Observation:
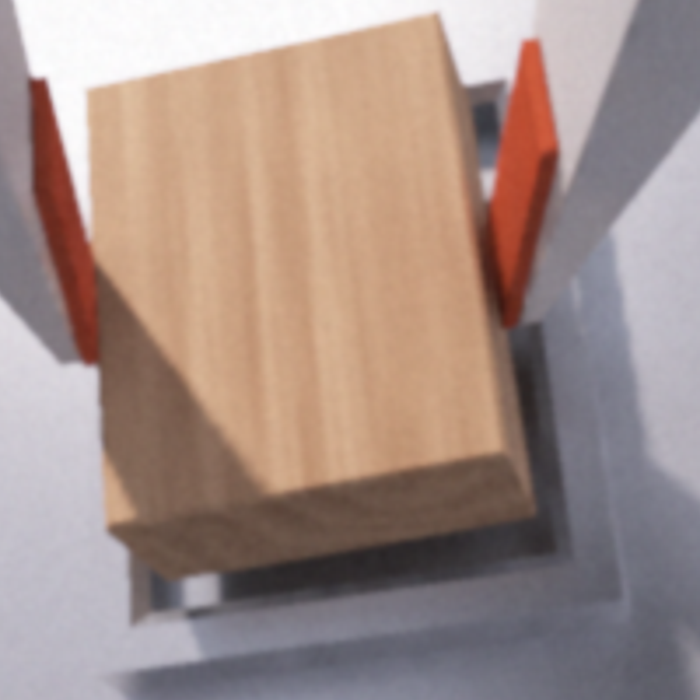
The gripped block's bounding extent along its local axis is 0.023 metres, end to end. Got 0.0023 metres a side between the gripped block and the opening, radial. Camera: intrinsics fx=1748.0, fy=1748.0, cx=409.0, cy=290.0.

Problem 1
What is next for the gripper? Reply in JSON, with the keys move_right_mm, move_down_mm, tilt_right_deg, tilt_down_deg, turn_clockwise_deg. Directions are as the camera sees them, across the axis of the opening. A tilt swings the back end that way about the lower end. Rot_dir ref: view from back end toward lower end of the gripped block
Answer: {"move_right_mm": 0.1, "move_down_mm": 0.8, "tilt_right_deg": 0, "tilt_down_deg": 0, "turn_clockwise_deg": 2}
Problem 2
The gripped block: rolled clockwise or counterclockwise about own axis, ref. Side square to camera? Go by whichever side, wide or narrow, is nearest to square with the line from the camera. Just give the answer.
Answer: clockwise
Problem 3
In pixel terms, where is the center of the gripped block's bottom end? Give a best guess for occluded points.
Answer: (327, 332)
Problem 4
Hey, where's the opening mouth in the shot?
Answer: (327, 339)
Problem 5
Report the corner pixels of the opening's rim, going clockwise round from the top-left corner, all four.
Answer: (132, 159), (494, 93), (554, 549), (145, 609)
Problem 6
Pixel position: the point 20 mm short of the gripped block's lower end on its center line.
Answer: (284, 265)
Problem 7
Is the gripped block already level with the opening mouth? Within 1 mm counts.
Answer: yes
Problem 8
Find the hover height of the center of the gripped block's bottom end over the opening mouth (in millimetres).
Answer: 0.2 mm
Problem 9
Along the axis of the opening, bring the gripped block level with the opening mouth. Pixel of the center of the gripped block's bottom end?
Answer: (327, 333)
